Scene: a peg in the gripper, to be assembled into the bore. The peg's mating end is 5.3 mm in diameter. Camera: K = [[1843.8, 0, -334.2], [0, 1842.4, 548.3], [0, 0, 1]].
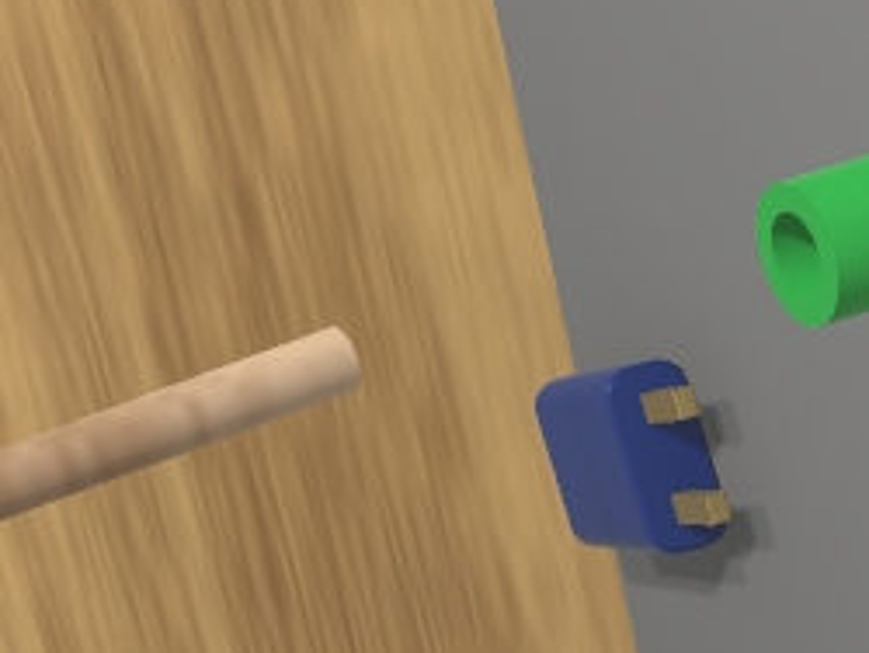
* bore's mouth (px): [795, 255]
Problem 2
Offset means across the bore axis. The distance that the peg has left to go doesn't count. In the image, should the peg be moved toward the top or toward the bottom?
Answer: Bottom
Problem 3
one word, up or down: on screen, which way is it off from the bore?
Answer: up
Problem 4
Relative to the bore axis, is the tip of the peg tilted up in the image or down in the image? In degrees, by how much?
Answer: 3.6° up
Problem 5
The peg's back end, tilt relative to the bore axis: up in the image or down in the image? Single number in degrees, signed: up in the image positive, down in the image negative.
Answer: -3.6
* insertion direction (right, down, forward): [0.95, -0.29, -0.15]
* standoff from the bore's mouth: 33.5 mm
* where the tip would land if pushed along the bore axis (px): [785, 226]
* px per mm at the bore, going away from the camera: 6.3
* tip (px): [343, 358]
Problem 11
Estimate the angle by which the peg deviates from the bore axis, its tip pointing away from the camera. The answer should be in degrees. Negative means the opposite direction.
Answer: 7.4
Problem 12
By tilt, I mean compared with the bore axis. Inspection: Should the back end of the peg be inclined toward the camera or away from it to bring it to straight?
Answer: The back end should be inclined 7.4° away from the camera.
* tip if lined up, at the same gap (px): [353, 387]
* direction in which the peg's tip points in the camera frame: [0.94, -0.35, -0.02]
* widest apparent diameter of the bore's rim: 91 px
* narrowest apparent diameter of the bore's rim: 44 px
